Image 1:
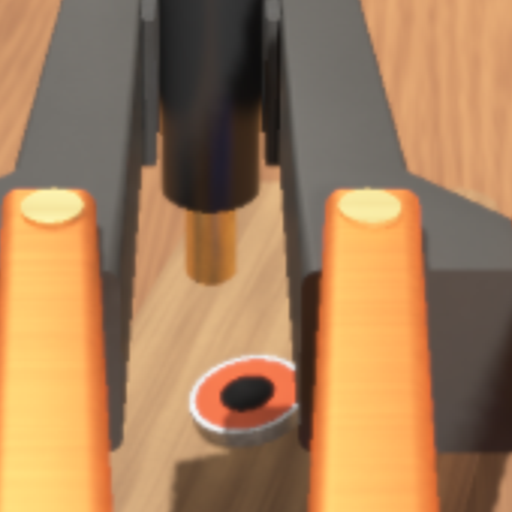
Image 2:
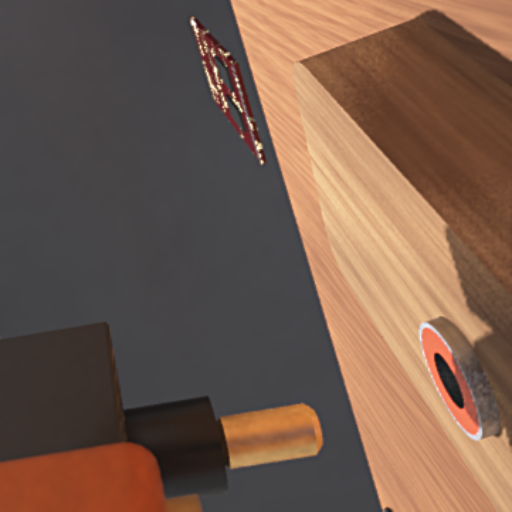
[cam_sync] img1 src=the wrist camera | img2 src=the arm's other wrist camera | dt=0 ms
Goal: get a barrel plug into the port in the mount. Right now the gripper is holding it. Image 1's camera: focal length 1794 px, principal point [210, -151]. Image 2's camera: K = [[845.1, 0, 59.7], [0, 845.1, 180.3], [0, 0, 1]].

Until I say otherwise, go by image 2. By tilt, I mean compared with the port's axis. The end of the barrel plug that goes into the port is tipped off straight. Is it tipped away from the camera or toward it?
away
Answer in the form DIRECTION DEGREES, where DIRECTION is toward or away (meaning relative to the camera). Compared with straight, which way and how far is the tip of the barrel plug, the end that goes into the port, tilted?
away 5
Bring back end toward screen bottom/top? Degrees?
Toward screen bottom, 9°
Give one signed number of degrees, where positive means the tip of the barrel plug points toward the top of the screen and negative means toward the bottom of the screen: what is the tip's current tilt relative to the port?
-9
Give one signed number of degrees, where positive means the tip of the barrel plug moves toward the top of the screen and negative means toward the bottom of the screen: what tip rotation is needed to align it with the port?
9
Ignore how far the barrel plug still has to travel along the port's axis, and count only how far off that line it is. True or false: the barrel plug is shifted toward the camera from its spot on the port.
False
